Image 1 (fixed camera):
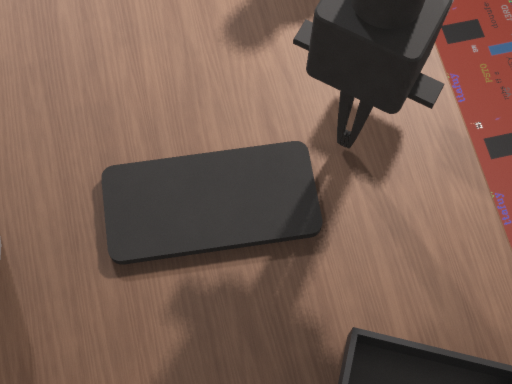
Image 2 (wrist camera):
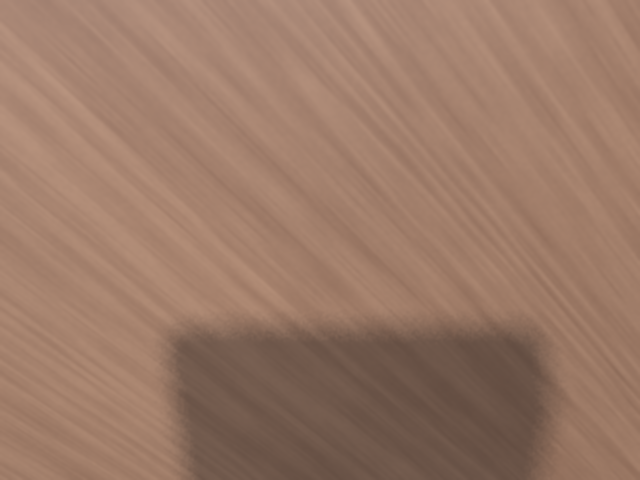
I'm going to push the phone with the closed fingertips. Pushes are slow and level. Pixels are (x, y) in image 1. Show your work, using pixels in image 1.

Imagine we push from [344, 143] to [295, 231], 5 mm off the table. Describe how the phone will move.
Center of mass: [211, 201]
Looking along the push, its line passes 67 mm left of the center of mass.
Pushing on the left turns it clockwise.
Answer: It slides, and turns clockwise by about 20° (seen from above).
